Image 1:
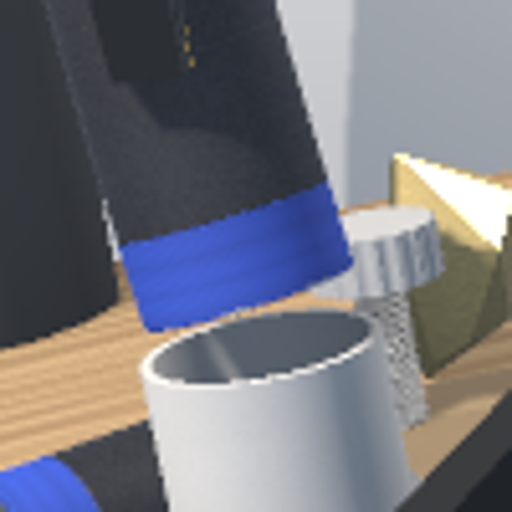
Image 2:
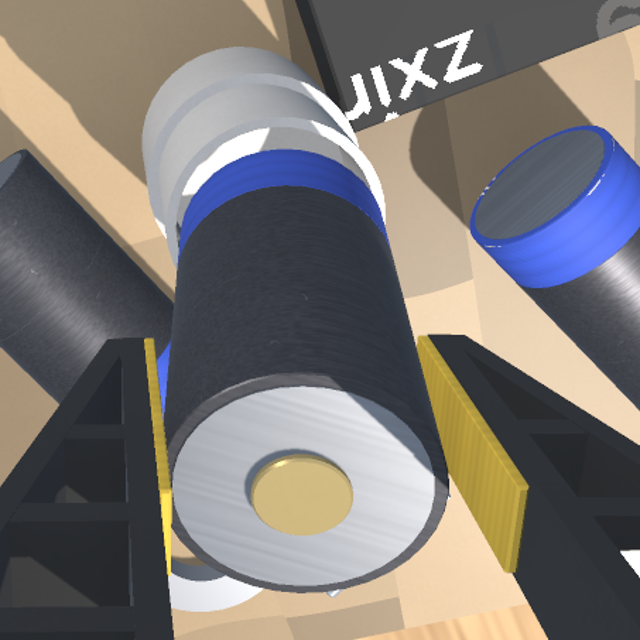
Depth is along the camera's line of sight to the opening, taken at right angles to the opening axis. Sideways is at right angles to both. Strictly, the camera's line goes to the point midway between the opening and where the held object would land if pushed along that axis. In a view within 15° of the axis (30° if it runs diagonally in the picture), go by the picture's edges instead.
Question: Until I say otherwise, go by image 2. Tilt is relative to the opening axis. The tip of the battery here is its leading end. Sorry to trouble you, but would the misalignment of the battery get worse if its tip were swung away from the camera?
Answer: No
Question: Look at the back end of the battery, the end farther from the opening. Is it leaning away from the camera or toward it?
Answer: Away
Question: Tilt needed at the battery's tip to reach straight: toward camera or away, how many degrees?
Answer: Away, 5°
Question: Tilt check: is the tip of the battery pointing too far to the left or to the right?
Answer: right
